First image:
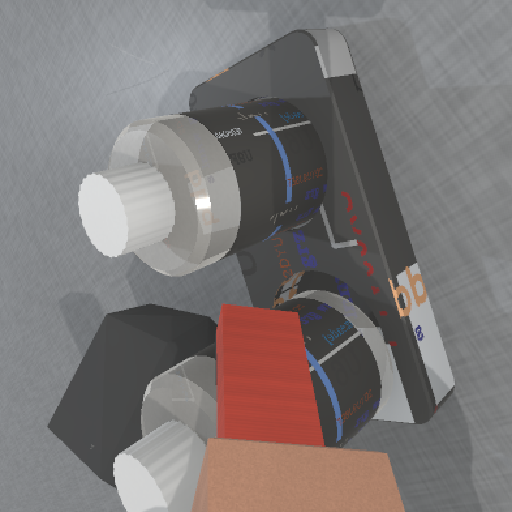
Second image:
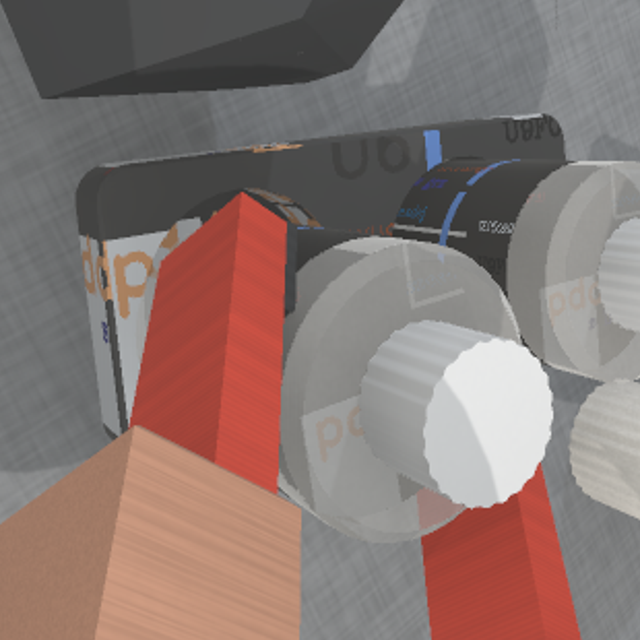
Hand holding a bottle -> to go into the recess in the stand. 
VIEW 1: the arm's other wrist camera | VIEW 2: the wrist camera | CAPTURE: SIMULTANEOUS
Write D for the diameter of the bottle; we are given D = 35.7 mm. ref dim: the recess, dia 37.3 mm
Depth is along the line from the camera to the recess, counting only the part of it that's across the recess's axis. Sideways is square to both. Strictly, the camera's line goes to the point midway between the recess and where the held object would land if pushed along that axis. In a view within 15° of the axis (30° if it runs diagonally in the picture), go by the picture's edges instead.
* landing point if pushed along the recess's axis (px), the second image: [230, 320]
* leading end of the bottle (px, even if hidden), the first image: [336, 350]
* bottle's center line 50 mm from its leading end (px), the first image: [198, 454]
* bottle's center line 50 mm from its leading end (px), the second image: [408, 390]

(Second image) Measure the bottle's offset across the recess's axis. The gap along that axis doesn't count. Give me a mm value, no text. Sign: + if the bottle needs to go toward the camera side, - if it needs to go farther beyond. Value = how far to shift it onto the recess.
-1.6

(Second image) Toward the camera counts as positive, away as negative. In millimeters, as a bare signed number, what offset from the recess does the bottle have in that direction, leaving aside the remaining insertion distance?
1.6
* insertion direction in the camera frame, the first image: [0.68, -0.23, 0.69]
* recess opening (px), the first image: [325, 335]
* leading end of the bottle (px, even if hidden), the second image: [233, 321]
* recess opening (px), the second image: [247, 296]
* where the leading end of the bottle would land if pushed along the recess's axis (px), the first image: [339, 348]
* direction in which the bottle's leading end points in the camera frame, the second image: [-0.49, -0.03, 0.87]
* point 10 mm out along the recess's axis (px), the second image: [274, 305]
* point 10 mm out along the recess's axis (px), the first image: [302, 351]

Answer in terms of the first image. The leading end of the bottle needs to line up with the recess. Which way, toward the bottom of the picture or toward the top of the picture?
up

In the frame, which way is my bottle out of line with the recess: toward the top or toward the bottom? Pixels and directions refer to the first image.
bottom
